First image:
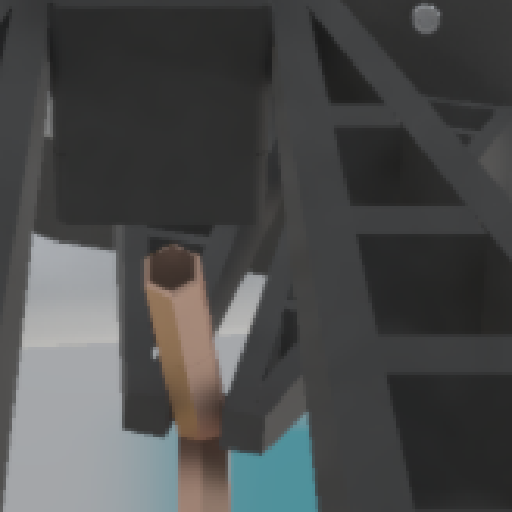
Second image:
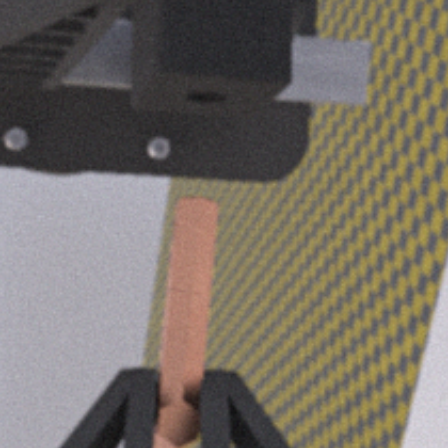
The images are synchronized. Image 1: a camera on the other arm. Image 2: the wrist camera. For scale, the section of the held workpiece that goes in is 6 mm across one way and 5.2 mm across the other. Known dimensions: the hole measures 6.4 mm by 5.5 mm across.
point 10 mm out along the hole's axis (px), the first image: x=160, y=230
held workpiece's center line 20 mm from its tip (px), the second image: x=182, y=348
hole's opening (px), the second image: x=207, y=97
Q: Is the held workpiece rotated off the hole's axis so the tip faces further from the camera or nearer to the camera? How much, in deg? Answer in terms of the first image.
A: 10.3 degrees nearer
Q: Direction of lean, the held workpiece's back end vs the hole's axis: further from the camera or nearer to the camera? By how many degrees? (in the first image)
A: 10.3 degrees further
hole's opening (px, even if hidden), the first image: x=160, y=151
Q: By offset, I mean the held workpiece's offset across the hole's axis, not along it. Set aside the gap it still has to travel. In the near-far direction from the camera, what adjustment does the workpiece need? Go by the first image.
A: Move it farther from the camera.
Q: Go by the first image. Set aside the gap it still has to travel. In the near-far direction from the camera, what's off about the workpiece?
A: It's too near the camera.
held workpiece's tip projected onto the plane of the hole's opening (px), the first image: x=172, y=156
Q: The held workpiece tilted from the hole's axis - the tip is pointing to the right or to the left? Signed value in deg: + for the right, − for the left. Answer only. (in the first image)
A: -6.8
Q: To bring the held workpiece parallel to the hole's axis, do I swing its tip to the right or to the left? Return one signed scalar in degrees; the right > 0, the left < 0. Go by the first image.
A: 6.8
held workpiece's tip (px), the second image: x=197, y=202
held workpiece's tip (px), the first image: x=171, y=268
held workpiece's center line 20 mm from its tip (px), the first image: x=193, y=378
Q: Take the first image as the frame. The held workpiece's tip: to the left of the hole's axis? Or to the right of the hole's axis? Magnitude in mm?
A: 1 mm right
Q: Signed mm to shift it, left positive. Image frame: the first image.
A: 1 mm
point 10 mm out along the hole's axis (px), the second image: x=206, y=170
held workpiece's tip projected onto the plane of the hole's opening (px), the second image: x=198, y=98
